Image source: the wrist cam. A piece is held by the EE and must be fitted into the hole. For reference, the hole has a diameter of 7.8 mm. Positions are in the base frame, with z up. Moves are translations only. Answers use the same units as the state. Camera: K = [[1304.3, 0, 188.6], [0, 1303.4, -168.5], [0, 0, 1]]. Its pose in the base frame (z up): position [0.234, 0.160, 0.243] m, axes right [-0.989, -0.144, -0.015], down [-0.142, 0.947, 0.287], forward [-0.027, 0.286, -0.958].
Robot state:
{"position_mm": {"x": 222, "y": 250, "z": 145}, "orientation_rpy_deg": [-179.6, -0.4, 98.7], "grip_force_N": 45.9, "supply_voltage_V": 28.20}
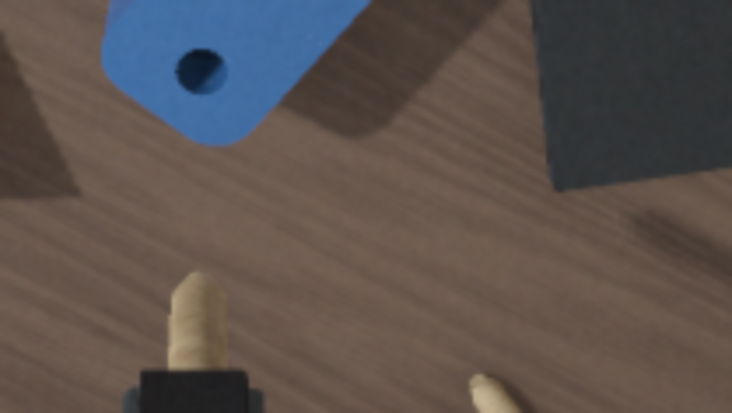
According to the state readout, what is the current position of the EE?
{"x": 222, "y": 250, "z": 145}
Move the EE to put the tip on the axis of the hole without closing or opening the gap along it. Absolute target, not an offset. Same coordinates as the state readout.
{"x": 222, "y": 250, "z": 145}
